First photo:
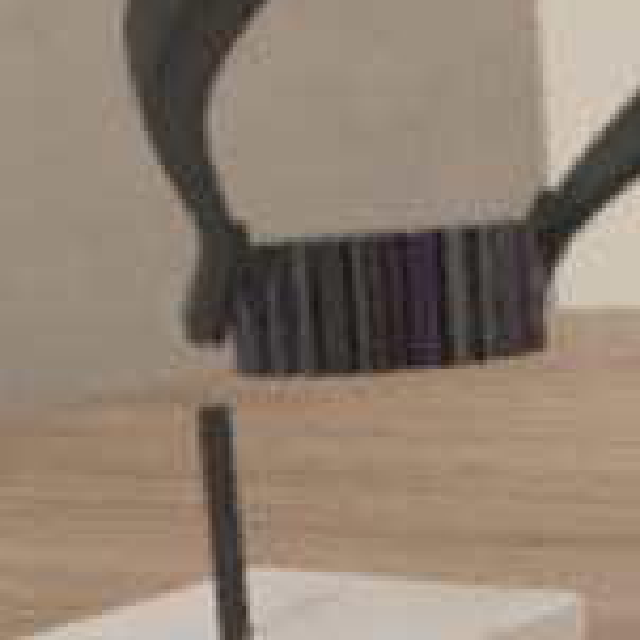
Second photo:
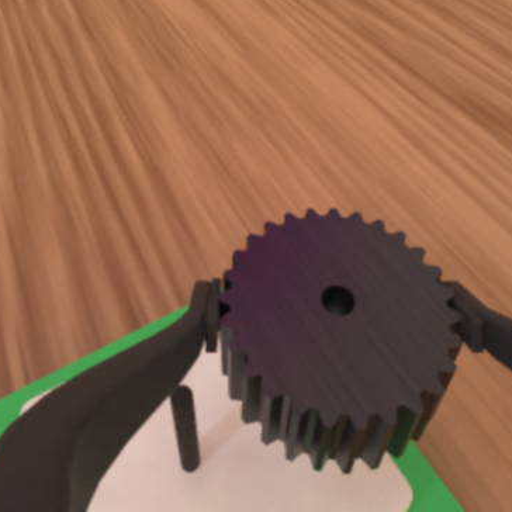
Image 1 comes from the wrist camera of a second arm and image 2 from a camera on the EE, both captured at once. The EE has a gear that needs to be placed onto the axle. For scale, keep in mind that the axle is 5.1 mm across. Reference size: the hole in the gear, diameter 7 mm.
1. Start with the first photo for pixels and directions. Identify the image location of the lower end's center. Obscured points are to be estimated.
(389, 359)
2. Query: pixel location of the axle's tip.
(213, 406)
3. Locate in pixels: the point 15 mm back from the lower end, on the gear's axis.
(383, 263)
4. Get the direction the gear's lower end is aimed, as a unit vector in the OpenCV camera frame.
[0.09, 0.98, 0.19]
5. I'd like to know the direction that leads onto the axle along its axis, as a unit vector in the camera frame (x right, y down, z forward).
[0.10, 0.98, 0.19]
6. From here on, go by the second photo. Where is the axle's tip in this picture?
(181, 396)
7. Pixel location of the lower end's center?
(327, 350)
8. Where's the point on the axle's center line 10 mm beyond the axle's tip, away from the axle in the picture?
(178, 374)
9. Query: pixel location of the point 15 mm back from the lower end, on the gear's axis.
(335, 313)
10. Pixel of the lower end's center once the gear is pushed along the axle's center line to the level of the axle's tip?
(326, 356)
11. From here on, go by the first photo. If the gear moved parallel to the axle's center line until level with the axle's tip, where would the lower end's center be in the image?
(391, 376)
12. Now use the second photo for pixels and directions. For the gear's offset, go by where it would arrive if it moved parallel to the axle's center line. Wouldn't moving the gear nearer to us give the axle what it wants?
Yes
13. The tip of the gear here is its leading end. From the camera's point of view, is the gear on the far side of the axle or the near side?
The far side
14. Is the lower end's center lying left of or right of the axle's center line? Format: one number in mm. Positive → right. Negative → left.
31.9
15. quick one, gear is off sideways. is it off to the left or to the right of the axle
to the right
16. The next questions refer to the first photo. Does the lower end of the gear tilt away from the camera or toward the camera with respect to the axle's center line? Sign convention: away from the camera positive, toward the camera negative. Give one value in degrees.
0
